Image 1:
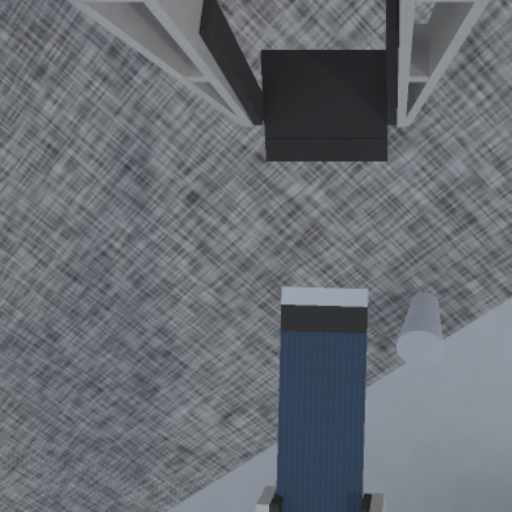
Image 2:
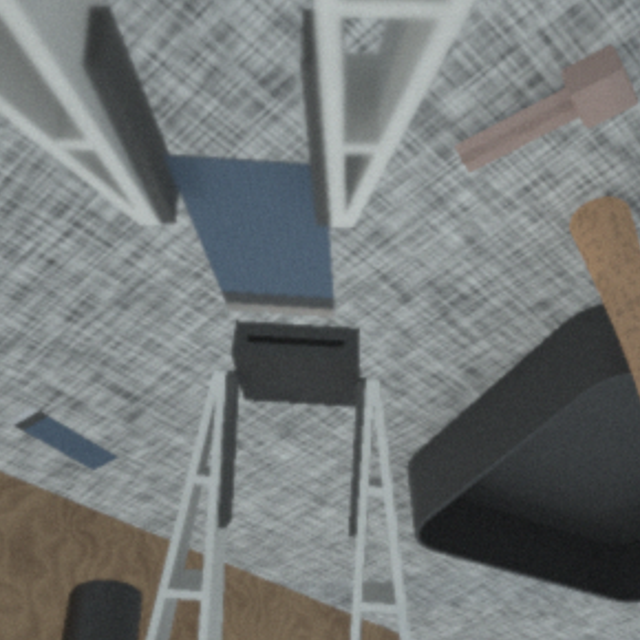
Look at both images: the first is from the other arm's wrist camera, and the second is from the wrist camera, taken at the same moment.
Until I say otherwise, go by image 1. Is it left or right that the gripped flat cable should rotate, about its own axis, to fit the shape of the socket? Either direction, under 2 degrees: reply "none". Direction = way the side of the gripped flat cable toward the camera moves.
none
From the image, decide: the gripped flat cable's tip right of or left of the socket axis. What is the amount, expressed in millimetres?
left, 1.7 mm
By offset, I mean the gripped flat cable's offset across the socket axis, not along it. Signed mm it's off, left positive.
1.7 mm
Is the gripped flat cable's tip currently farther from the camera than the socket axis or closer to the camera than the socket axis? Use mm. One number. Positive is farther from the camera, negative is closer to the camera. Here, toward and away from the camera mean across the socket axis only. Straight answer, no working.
-9.3
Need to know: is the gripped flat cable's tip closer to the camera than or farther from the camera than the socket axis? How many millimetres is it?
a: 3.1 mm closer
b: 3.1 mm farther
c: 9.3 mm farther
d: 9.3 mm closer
d
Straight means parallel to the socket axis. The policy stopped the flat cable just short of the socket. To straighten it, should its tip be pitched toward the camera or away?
Its tip should be pitched toward the camera.
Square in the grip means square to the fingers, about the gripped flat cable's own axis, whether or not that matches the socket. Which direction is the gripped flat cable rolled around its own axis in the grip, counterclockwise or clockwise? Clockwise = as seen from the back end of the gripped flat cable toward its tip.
clockwise
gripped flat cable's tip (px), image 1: (325, 287)
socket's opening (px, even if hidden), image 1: (328, 158)
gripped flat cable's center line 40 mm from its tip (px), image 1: (320, 465)
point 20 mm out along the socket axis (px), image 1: (331, 241)
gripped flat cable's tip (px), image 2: (282, 312)
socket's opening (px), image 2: (295, 340)
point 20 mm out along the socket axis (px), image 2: (288, 290)
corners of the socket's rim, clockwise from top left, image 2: (248, 333), (344, 339), (343, 346), (247, 341)
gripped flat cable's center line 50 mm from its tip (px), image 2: (251, 186)
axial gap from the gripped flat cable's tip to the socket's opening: 27.6 mm
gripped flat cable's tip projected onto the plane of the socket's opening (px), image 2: (293, 379)
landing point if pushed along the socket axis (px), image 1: (321, 166)
